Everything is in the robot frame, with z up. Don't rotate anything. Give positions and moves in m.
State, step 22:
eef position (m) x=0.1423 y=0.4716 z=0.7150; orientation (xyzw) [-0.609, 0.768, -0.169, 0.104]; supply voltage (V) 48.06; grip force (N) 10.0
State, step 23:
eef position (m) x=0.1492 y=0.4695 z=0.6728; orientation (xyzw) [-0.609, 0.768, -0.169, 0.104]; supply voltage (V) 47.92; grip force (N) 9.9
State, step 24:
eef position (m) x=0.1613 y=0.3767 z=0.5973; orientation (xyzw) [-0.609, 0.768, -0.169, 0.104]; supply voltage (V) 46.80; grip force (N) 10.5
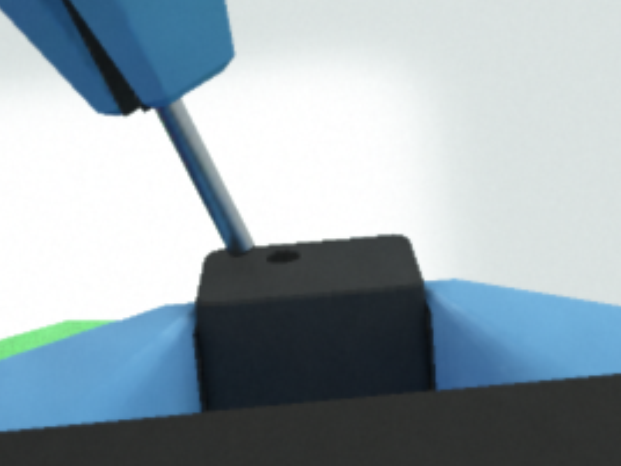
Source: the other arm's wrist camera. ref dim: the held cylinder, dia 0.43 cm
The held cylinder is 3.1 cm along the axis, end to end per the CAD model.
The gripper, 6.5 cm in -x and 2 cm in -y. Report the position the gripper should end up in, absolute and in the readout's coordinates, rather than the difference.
x=0.0963 y=0.3567 z=0.5973
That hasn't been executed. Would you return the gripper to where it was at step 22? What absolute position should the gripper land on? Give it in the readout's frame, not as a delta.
x=0.1423 y=0.4716 z=0.7150
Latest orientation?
[-0.609, 0.768, -0.169, 0.104]
